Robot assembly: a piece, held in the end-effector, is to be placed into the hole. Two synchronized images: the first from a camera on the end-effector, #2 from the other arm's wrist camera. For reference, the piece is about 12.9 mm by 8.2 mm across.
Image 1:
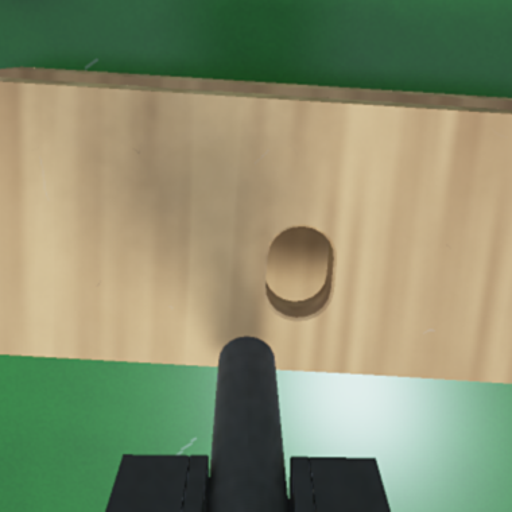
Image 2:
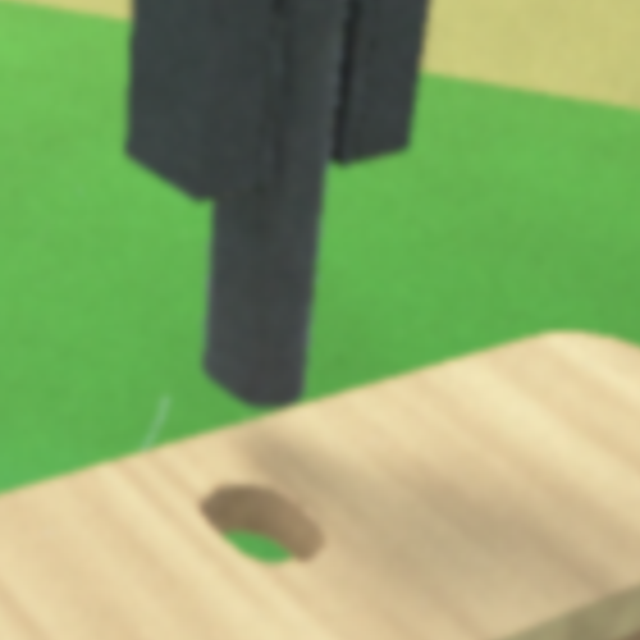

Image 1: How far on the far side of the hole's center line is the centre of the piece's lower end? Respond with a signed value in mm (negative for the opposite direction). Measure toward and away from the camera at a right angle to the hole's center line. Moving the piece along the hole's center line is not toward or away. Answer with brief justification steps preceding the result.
Image 1: tip at [246, 377], hole at [299, 273]
Image 2: tip at [252, 378], hole at [262, 520]
Let g be the gap along the axis, d the offset away from image 1's camera, and s the offset to the right in image 1
s ≈ -8.7 mm
In image 1 it looks 13.2 mm out along the axis: 0.36 g + 0.93 d + 0.11 s = 13.2
In image 2 it looks 14.9 mm out along the axis: 0.81 g + 0.41 d - 0.41 s = 14.9
Solving: g = 7.8 mm, d = 12.2 mm
Final answer: 12.2

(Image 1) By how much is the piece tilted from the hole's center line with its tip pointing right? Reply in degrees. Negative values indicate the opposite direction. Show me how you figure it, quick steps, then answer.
Tip at [246, 377]
20 mm back along its center line: [247, 467]
If it were straight, that would be at [244, 467]
The difference has a component of 2.9 px right
At about 8.76 px/mm, that's 2.9 / 8.76 = 0.3 mm
Its tail end leans asin(0.3 / 20) = 1° that way, so its tip points left
Final answer: -1

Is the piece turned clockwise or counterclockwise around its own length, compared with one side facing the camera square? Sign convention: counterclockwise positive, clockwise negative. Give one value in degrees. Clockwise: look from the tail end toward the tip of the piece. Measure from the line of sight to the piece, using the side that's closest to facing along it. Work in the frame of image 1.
-1

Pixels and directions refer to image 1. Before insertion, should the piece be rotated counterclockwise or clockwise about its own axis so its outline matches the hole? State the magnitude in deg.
Clockwise, 3°
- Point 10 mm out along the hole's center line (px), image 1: [304, 300]
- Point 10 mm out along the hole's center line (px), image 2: [271, 438]
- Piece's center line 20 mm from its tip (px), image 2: [266, 208]
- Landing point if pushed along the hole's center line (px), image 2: [246, 439]
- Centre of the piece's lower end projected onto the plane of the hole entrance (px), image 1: [247, 351]

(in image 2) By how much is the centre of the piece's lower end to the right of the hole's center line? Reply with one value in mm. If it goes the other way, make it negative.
-2.5

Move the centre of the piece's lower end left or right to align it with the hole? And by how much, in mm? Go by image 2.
Right, 2.5 mm
